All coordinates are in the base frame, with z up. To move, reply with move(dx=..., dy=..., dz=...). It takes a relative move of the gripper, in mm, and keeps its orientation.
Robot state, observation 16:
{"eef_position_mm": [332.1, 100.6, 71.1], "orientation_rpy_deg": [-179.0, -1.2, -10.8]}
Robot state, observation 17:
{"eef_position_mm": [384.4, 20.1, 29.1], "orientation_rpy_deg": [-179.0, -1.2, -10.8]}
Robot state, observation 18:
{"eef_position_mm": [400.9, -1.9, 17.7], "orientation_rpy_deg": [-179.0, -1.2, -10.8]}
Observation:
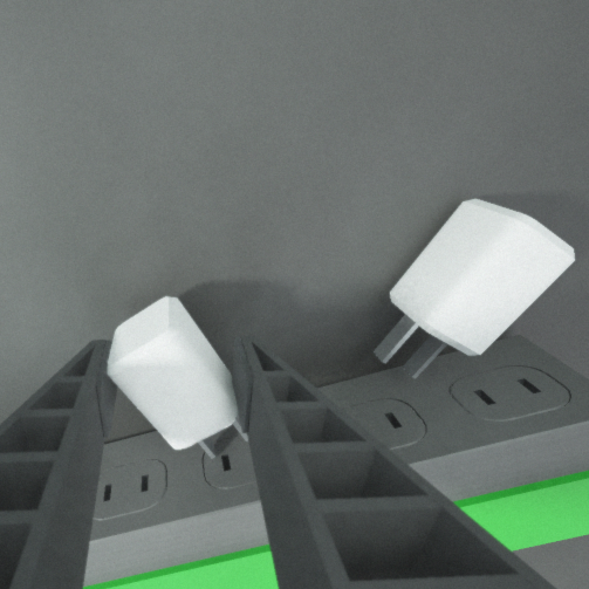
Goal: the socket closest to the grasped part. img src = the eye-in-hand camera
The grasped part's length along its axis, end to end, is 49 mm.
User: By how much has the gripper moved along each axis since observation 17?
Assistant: [16.5, -22.0, -11.4]
